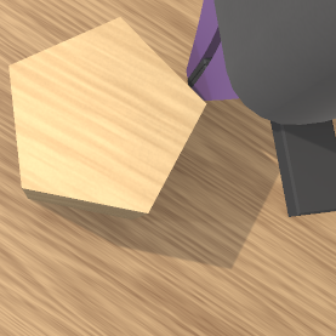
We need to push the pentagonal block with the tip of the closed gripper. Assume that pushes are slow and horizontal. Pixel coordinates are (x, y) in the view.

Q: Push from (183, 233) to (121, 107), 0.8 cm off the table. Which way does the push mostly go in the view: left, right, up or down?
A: up

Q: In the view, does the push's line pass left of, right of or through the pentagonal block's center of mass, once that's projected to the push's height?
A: Right of it

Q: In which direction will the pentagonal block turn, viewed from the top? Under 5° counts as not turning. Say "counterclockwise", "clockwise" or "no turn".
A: counterclockwise
